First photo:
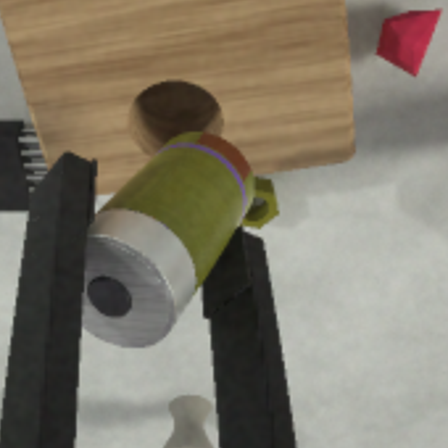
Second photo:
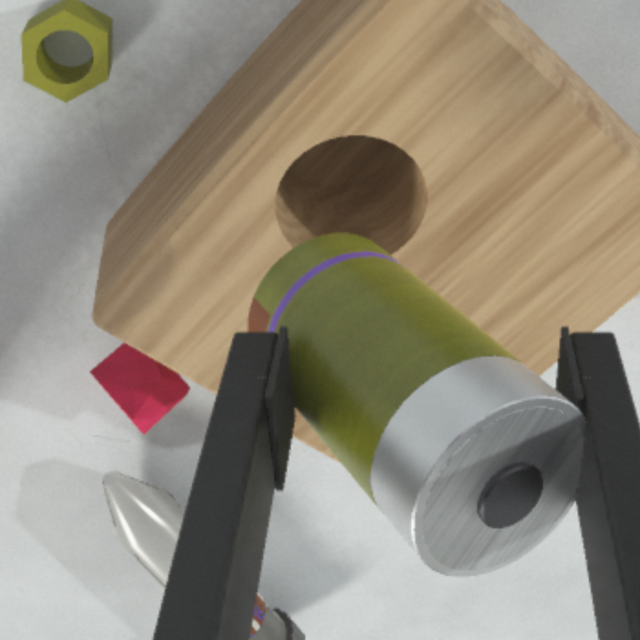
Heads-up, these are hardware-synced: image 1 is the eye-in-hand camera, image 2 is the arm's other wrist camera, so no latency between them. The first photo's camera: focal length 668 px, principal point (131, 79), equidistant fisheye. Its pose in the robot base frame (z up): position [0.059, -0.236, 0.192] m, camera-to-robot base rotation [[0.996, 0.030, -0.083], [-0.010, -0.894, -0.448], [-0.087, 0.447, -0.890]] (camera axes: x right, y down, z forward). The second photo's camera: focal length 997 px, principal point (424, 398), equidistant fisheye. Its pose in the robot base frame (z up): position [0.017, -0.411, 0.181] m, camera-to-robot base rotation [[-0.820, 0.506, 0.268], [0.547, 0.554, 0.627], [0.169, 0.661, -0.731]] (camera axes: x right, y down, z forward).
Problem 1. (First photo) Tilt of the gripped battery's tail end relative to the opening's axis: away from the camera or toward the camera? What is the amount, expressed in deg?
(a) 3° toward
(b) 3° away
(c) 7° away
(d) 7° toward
d

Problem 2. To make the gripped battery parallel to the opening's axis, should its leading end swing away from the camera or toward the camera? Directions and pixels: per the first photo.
toward

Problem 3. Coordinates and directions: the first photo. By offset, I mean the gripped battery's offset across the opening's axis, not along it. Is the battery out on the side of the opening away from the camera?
Yes

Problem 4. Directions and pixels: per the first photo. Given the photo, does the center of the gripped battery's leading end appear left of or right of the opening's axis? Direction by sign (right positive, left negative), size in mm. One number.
7.9

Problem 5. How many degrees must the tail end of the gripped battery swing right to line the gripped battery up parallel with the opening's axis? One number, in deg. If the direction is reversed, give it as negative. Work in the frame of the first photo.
21
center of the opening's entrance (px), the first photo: (175, 123)
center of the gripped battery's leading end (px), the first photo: (204, 180)
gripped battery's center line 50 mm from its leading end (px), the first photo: (110, 295)
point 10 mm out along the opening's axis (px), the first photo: (174, 142)
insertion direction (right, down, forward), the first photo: [0.09, -0.45, 0.89]
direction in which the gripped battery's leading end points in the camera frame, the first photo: [0.43, -0.31, 0.85]
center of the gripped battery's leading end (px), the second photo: (324, 310)
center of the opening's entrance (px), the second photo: (351, 203)
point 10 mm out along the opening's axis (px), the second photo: (358, 234)
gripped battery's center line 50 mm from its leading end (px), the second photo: (507, 492)
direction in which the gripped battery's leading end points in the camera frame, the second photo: [-0.51, -0.50, 0.71]
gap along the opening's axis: 25.2 mm
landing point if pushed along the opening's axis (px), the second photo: (311, 224)
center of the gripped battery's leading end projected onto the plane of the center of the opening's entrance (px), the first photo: (203, 127)

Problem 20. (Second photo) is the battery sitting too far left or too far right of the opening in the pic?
too far left

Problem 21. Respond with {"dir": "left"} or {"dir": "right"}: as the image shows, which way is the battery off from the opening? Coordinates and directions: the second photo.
{"dir": "left"}
